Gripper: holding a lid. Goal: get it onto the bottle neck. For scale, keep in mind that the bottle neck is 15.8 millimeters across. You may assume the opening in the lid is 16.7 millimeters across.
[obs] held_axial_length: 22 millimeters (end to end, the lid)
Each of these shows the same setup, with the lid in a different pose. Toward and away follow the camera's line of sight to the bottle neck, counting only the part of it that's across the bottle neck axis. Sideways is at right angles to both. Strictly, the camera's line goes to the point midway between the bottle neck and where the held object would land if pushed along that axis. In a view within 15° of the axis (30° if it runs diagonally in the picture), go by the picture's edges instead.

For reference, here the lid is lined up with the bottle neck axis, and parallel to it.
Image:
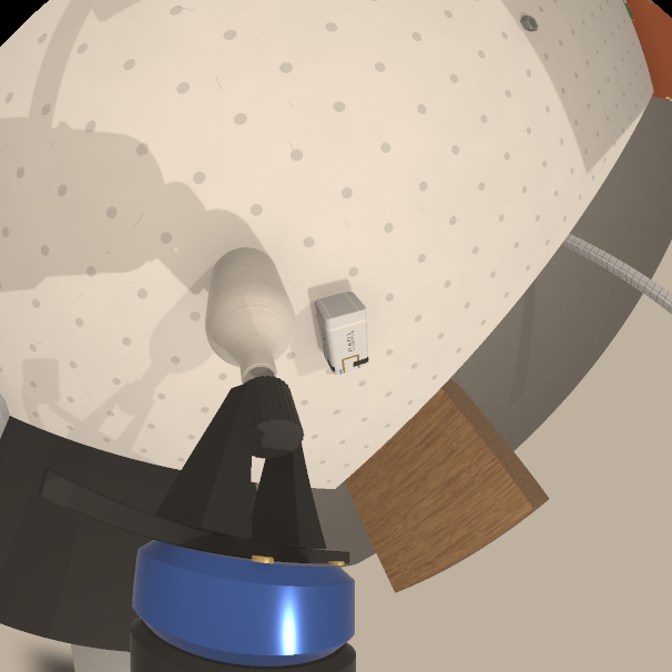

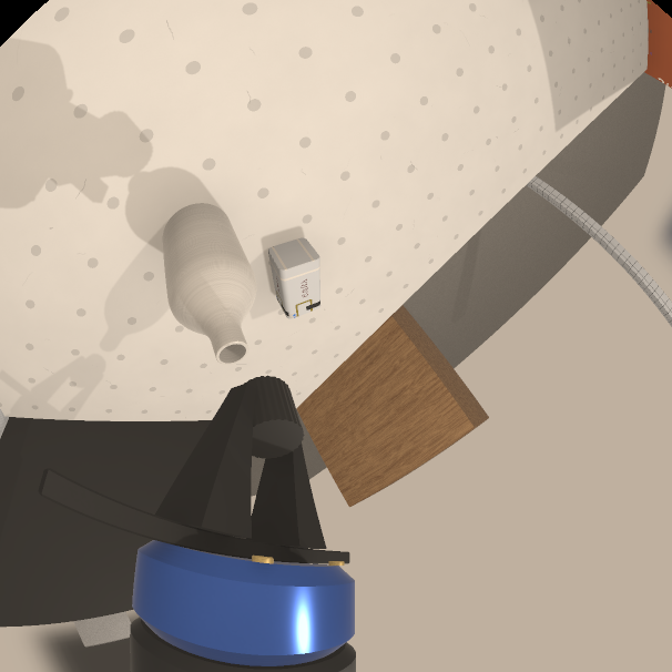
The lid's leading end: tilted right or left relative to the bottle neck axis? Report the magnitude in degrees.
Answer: 9 deg right
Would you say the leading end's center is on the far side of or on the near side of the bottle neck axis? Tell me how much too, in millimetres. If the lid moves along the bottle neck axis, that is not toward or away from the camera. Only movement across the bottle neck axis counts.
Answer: 3 mm to the near side
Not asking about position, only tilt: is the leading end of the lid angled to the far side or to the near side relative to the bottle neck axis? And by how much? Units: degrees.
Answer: 19 deg to the far side
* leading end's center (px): [263, 397]
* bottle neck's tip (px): [232, 353]
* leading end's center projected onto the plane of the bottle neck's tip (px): [242, 345]
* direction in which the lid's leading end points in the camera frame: [-0.35, -0.60, 0.71]
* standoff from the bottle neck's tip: 28 mm

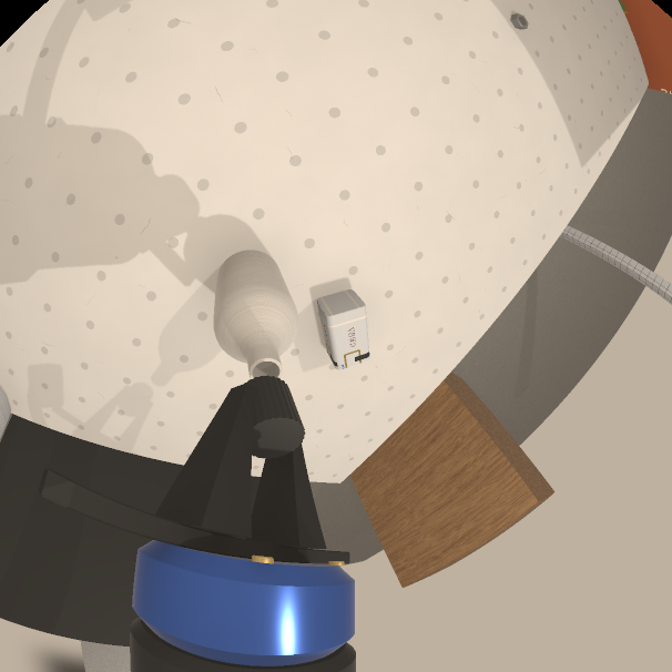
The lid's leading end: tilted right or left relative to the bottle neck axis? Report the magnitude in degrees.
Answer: 2 deg left
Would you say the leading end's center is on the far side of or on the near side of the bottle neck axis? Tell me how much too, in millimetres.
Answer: 5 mm to the near side
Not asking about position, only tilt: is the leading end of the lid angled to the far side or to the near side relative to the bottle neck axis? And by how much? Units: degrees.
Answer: 1 deg to the far side
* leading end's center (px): [263, 397]
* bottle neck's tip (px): [266, 372]
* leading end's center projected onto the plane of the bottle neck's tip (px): [257, 365]
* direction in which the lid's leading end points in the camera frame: [-0.38, -0.58, 0.72]
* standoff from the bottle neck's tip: 20 mm

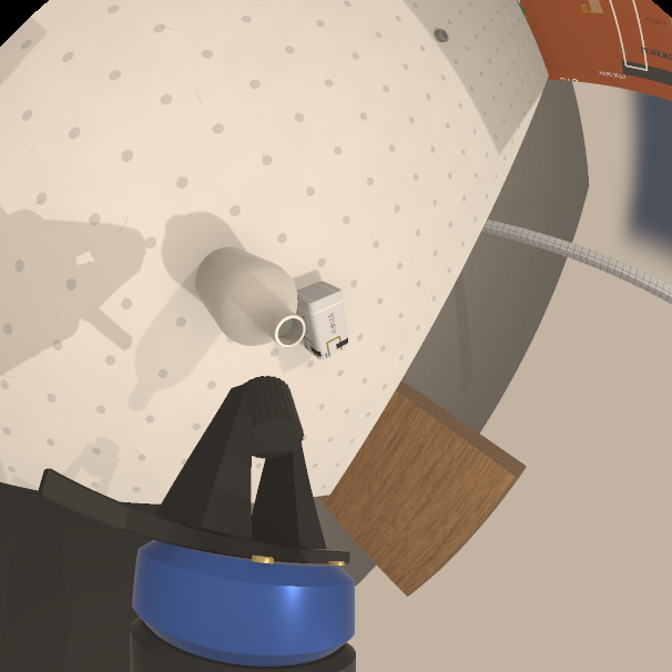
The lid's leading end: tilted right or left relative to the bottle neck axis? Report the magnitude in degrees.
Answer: 17 deg right
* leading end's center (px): [263, 397]
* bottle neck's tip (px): [290, 331]
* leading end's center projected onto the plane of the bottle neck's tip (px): [246, 373]
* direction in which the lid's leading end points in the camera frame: [-0.35, -0.60, 0.71]
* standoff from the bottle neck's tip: 19 mm

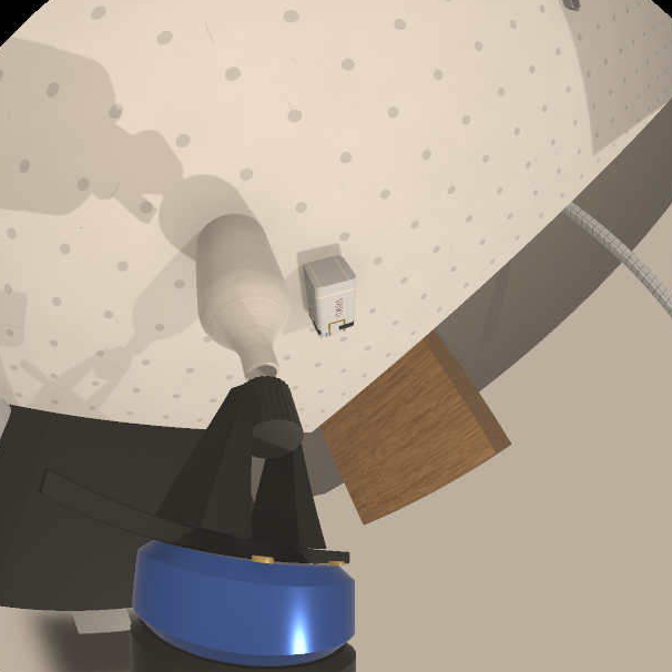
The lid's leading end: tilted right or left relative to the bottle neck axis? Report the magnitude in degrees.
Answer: 3 deg right
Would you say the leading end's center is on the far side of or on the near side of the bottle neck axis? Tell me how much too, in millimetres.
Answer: 4 mm to the near side
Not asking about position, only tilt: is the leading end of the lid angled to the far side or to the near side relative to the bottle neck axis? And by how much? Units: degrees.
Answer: 15 deg to the far side
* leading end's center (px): [263, 397]
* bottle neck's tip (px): [262, 374]
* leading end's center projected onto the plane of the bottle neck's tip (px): [256, 370]
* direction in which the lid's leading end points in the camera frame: [-0.35, -0.60, 0.71]
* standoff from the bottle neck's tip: 13 mm

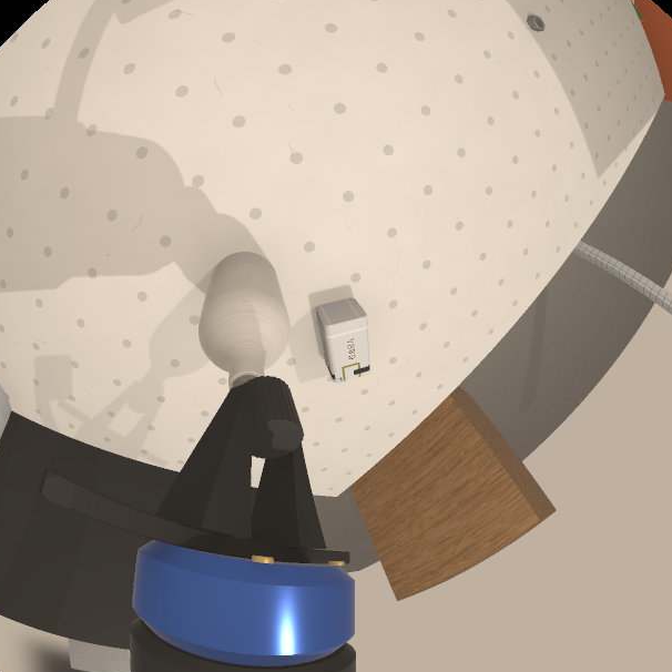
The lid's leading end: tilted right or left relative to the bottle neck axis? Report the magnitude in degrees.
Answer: 3 deg left
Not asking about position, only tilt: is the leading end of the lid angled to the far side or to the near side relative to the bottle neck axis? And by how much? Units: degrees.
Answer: 1 deg to the near side
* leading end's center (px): [263, 397]
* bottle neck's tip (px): [247, 386]
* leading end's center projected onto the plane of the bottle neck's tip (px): [261, 384]
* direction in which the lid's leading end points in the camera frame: [-0.35, -0.60, 0.71]
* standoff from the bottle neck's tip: 7 mm

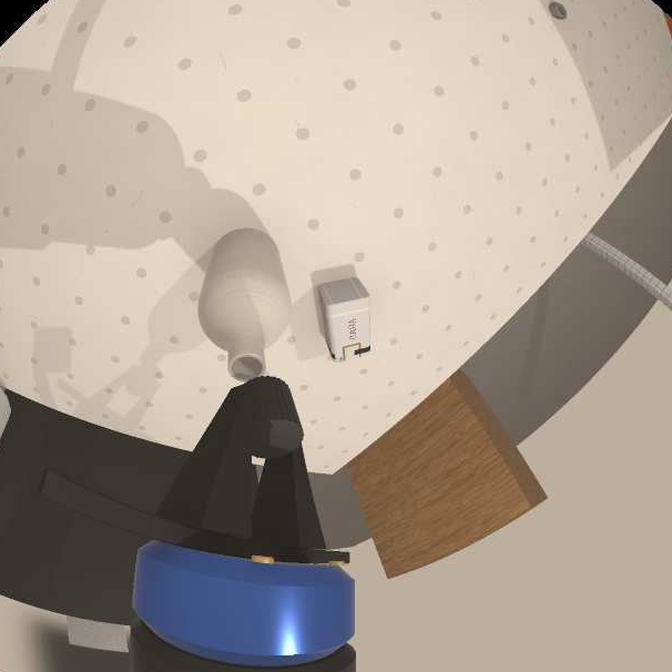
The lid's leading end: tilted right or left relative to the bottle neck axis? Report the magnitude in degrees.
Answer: 3 deg left
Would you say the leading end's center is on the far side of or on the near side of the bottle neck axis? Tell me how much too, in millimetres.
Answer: 6 mm to the far side
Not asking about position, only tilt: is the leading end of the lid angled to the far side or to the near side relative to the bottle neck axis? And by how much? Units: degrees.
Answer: 4 deg to the far side
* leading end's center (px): [263, 397]
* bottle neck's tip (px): [246, 368]
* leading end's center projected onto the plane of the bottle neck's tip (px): [261, 377]
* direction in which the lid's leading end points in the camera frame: [-0.35, -0.60, 0.71]
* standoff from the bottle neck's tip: 11 mm

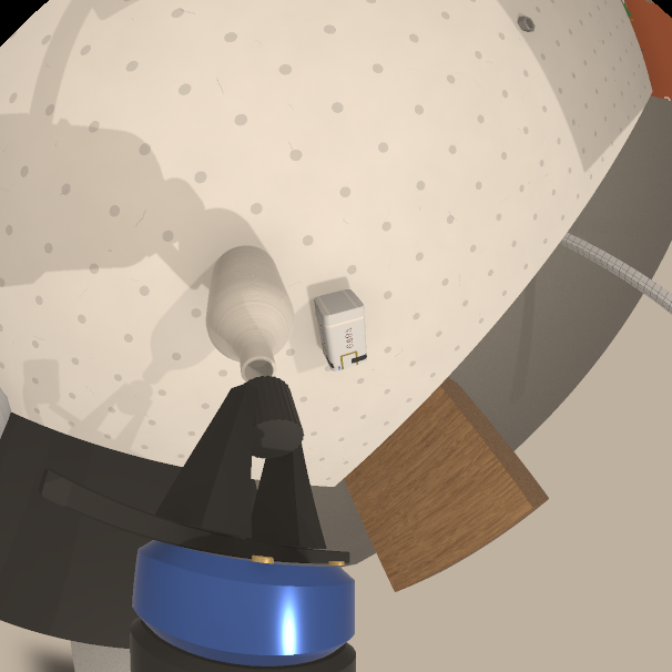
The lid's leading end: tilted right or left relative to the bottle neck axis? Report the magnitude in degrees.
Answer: 0 deg
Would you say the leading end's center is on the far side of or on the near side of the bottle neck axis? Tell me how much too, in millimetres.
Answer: 0 mm
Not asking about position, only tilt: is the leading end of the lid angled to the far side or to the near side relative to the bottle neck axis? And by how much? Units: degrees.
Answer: 0 deg
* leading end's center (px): [263, 397]
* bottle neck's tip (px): [258, 371]
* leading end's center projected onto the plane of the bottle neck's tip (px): [258, 371]
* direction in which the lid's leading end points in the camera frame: [-0.35, -0.60, 0.71]
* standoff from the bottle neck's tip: 16 mm
